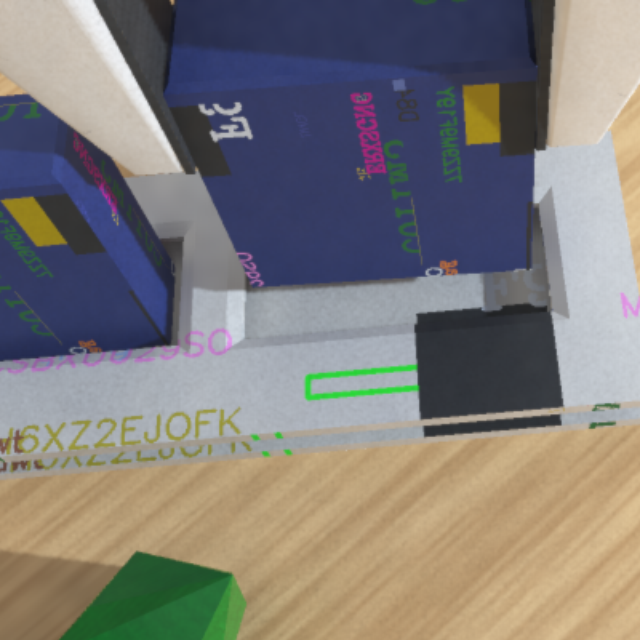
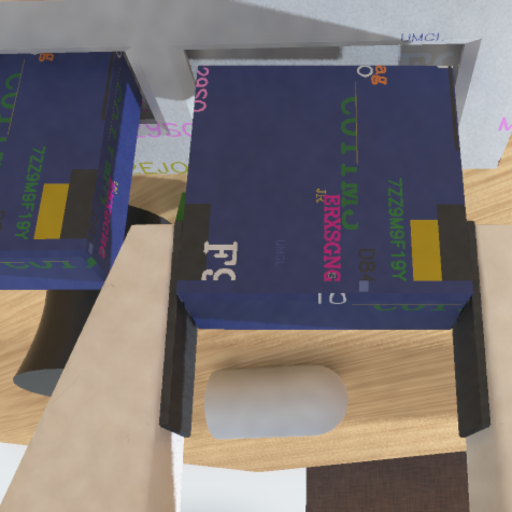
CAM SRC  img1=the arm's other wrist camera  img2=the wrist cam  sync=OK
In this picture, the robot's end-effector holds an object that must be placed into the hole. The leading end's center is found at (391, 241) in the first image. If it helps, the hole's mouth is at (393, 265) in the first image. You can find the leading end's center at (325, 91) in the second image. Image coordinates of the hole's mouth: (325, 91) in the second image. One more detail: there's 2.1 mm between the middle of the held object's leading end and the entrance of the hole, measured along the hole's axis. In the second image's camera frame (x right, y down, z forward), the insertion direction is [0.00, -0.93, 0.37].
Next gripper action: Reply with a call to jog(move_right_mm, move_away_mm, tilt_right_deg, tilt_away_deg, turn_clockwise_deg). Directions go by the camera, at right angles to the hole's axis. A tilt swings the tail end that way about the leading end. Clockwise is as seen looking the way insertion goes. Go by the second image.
jog(0.0, 2.6, 0, 0, -2)
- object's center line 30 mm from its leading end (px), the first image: (358, 78)
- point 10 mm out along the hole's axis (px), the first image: (383, 221)
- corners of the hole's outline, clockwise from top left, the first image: (243, 226), (538, 198), (553, 307), (240, 335)
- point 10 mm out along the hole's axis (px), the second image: (324, 144)
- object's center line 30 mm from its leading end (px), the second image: (324, 267)
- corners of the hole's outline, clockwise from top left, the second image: (182, 55), (465, 48), (448, 122), (206, 127)
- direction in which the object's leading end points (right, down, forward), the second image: [0.00, -0.93, 0.37]
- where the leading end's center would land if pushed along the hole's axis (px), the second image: (325, 80)
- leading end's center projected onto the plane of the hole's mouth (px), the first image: (393, 249)
